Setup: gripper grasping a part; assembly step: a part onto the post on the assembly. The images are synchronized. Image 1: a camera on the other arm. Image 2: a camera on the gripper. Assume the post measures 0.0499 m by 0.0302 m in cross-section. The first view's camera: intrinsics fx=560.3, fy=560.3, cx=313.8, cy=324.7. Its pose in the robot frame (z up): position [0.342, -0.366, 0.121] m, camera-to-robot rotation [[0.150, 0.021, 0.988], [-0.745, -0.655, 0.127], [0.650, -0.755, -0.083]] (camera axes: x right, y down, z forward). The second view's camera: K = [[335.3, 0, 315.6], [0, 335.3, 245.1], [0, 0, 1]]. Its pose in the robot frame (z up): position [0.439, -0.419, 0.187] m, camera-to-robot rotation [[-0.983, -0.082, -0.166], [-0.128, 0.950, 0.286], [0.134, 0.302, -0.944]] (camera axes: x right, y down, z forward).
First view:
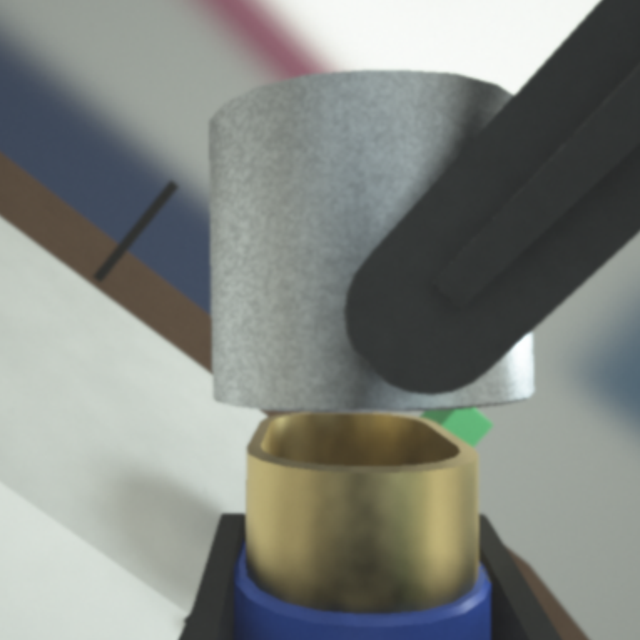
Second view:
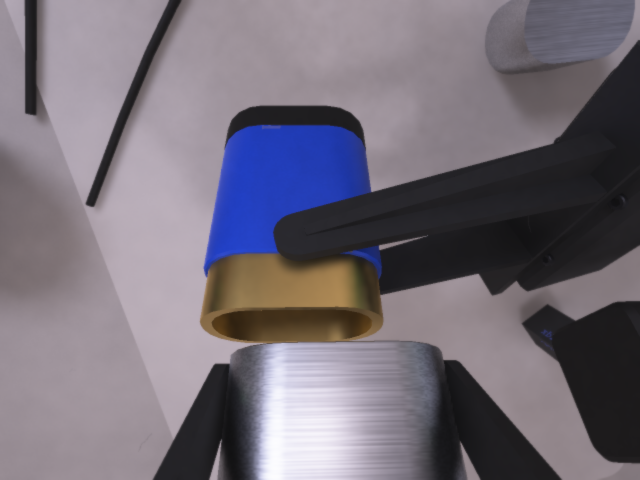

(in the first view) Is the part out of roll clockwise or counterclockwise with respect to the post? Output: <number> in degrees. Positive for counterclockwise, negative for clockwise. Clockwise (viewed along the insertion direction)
0
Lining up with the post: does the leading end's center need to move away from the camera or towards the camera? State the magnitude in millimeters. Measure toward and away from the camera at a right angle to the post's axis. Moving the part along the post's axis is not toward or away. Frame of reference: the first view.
away, 11.4 mm
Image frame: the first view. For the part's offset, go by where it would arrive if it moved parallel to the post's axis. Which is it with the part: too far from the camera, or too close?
Too close to the camera, 11.4 mm.
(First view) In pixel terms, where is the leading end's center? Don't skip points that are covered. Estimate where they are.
[359, 384]
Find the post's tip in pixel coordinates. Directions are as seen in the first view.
[353, 433]
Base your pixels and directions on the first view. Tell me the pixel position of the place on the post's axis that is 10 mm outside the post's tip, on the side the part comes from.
[353, 367]
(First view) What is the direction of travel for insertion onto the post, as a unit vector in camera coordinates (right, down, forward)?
[-0.01, 1.00, -0.02]
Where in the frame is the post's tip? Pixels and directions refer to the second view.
[293, 327]
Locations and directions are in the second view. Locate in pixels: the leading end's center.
[335, 357]
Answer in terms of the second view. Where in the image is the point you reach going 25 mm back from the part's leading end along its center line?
[340, 470]
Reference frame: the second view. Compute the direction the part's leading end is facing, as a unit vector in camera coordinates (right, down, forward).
[-0.02, -0.86, 0.51]
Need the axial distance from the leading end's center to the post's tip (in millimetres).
8.4 mm
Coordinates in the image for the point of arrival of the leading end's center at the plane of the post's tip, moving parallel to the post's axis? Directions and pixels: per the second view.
[333, 327]
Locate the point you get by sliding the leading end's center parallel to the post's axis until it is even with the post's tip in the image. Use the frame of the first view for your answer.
[358, 447]
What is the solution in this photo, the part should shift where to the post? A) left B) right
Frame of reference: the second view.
A
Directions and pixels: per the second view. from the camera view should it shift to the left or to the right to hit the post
to the left
